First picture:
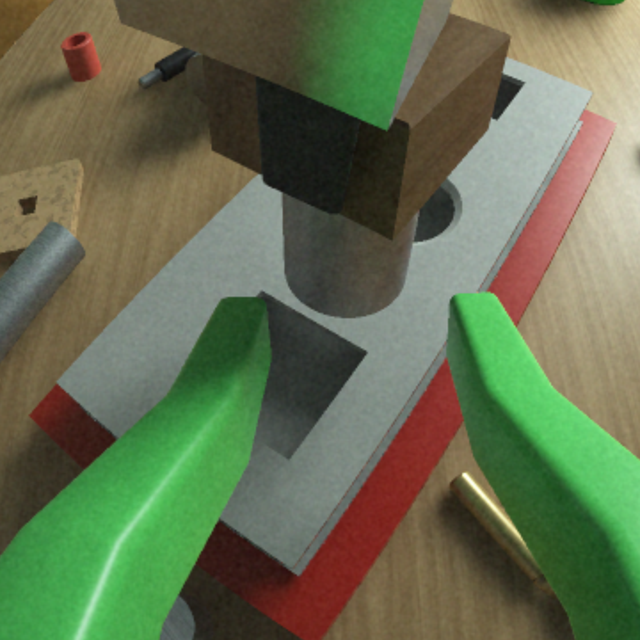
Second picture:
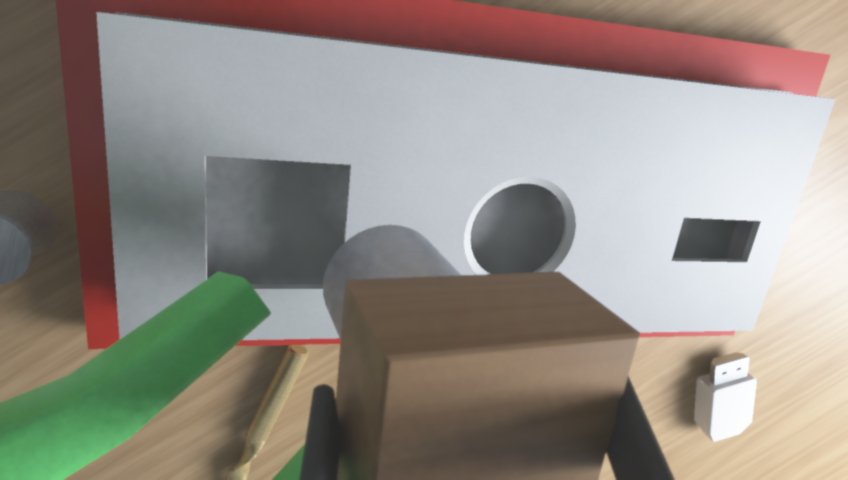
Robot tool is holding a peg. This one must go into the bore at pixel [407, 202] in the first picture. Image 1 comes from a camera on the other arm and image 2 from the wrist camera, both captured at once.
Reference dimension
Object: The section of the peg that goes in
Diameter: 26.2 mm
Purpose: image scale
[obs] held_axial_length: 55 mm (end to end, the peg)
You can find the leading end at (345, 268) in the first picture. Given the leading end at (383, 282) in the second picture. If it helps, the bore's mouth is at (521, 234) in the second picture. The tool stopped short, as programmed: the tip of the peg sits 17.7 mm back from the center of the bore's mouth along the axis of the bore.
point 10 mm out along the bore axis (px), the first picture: (410, 176)
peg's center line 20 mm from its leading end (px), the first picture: (351, 200)
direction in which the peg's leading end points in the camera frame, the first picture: [-0.09, 0.68, 0.73]
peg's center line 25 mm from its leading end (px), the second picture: (423, 343)
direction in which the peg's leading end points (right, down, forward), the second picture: [-0.34, -0.37, 0.87]
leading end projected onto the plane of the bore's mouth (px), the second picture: (370, 251)
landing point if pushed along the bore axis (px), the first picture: (346, 311)
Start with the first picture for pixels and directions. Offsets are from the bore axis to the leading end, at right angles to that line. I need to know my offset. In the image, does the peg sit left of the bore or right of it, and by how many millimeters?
Left of it, 14.1 mm
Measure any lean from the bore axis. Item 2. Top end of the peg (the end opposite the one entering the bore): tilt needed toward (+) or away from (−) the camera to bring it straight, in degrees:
5°
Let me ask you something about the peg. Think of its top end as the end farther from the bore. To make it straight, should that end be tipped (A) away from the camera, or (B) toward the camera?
B
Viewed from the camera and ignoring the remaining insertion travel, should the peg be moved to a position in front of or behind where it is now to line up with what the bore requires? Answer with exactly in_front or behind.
behind
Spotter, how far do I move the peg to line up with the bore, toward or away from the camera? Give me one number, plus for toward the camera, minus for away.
-36.2 mm
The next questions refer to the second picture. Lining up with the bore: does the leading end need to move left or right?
right
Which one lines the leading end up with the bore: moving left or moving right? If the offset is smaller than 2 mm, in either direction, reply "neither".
right
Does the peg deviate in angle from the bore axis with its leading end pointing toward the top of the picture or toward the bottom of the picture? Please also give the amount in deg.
1 degree up
